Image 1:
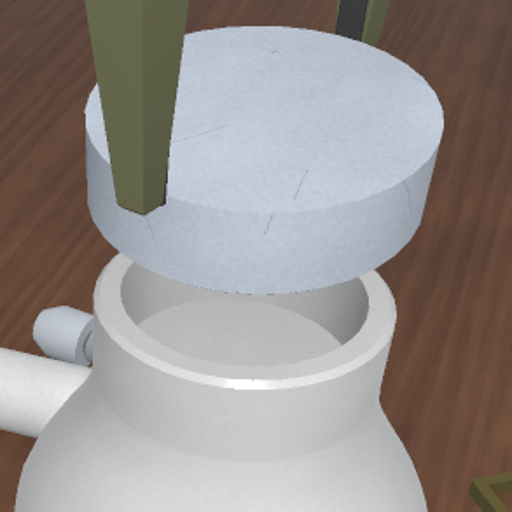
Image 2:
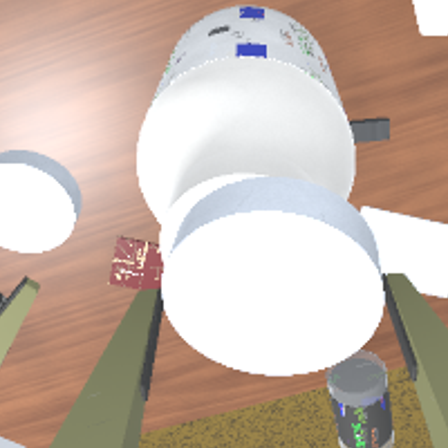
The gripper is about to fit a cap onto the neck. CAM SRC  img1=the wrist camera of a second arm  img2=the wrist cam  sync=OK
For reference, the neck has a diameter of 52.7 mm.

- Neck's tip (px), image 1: (242, 292)
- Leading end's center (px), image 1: (251, 190)
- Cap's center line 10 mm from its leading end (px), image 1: (256, 139)
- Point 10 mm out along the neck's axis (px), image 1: (248, 243)
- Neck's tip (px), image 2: (245, 249)
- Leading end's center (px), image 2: (275, 262)
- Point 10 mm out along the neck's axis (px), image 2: (245, 270)
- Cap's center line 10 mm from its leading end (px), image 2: (273, 287)
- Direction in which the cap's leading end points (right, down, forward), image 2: [0.05, -0.55, 0.83]
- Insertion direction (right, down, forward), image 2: [-0.04, -0.51, 0.86]
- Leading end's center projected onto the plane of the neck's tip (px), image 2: (274, 233)
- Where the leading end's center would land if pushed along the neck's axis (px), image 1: (243, 260)
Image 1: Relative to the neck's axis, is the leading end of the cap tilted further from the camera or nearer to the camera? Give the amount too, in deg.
6 degrees further
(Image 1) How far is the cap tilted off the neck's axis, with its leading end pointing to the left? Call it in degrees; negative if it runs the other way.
-1
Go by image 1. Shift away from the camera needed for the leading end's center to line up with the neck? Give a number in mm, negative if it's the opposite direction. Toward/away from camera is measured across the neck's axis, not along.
-10.6
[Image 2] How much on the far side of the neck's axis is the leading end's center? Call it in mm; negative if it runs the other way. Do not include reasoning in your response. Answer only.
-5.9
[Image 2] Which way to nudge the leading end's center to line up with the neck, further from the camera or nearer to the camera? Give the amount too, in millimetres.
5.9 mm further
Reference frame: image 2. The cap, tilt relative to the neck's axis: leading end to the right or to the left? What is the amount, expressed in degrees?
6 degrees right
